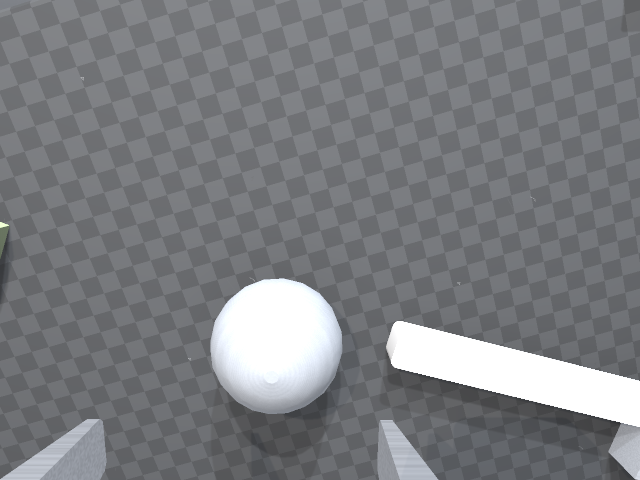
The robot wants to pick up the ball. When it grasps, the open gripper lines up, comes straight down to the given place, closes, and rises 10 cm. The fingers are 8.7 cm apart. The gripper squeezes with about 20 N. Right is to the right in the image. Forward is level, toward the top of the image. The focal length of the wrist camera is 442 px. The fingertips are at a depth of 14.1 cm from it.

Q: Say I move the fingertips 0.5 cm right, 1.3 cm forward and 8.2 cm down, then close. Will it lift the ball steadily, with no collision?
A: No
